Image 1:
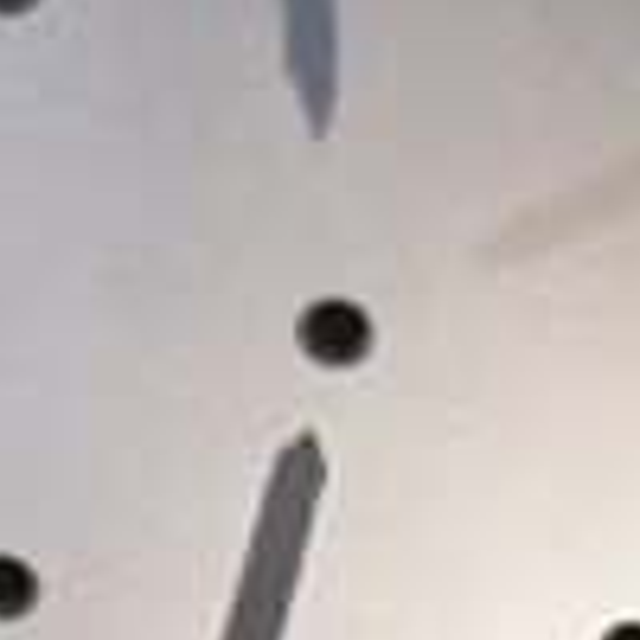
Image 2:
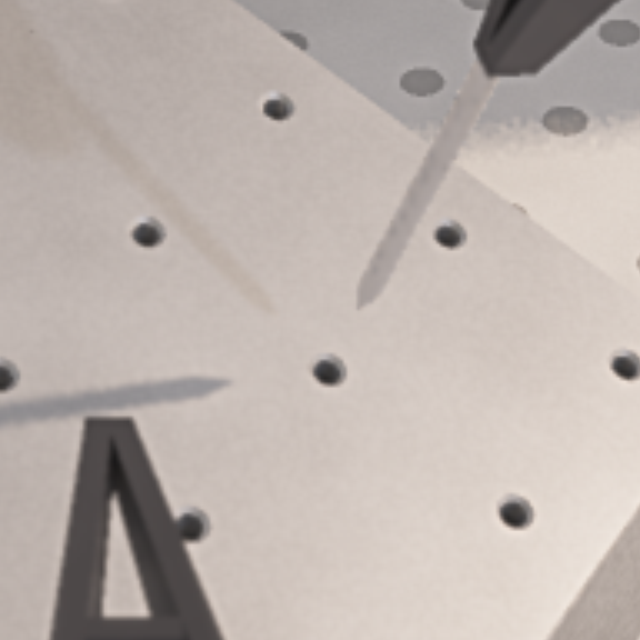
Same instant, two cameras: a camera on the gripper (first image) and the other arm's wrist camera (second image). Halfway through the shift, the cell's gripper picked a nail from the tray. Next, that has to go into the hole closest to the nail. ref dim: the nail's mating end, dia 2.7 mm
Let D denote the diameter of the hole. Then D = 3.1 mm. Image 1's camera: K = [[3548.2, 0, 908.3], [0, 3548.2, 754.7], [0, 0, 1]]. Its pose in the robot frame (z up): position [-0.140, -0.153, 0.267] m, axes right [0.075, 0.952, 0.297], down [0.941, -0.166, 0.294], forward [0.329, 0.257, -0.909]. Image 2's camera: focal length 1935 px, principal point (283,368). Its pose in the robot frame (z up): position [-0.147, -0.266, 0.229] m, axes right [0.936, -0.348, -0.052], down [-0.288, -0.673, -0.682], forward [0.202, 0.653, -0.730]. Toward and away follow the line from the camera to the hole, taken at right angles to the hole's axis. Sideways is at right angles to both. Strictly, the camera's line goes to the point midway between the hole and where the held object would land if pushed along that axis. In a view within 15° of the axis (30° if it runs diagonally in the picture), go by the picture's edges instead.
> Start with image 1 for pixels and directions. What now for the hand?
It's lined up and straight, so slide it straight in.

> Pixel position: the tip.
(310,431)

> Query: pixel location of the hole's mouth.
(335,332)

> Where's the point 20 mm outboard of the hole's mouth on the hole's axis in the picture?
(287,497)

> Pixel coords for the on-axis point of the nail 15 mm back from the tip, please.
(271,570)

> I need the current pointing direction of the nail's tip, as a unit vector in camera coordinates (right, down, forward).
[-0.02, -0.52, 0.85]

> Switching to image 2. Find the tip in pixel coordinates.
(358,308)

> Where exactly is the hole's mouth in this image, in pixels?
(327,369)

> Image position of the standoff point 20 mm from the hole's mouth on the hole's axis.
(379,270)

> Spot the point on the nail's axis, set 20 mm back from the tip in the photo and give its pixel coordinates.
(418,198)

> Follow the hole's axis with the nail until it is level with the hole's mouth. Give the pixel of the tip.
(327,368)

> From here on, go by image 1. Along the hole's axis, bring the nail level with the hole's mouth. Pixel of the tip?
(338,333)

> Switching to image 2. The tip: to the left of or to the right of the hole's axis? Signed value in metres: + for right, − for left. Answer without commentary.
-0.0001

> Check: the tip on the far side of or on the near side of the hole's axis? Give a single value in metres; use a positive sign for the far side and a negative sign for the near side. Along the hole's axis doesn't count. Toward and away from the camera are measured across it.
+0.0001
